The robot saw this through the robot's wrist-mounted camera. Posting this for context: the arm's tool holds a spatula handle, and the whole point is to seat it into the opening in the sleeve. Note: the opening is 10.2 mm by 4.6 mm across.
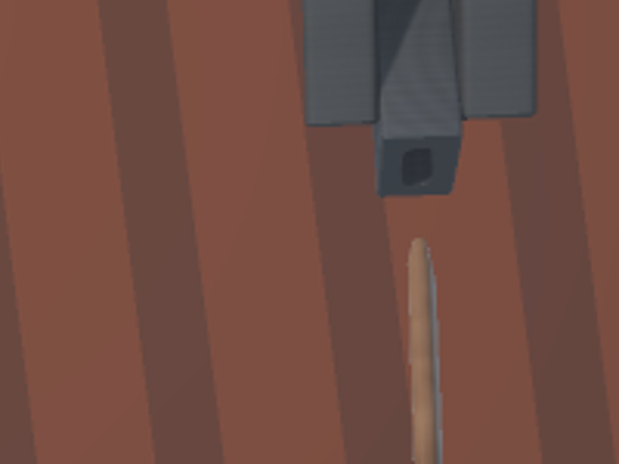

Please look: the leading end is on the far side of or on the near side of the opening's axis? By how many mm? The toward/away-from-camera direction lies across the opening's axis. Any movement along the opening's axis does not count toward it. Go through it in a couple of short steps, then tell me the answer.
Leading end at (420, 246), opening at (418, 167)
Gap along the axis ≈ 10.6 mm
Pushed straight in, it lands at (416, 179)
Its miss has a component of 12.0 px to the far side
Scale that way ≈ 3.66 px/mm
Offset = 12.0 / 3.66 = 3.3 mm
Answer: Far side, 3.3 mm

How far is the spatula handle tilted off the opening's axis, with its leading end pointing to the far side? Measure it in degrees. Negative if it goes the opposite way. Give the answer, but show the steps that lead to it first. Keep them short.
If it were straight, the spatula handle would be seen about 63° from end-on
It's seen about 61° from end-on
Its back end leans 63 - 61 = 2° to the near side, so its leading end points to the far side
Answer: 2

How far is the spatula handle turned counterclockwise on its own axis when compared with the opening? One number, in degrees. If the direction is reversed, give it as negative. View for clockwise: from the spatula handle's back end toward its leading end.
11

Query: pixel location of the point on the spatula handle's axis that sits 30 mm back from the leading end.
(428, 454)

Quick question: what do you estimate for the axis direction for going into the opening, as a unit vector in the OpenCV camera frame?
[0.04, -0.91, 0.41]

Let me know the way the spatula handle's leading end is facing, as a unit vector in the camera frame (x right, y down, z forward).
[0.07, -0.90, 0.42]

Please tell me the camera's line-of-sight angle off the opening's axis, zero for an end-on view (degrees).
59°
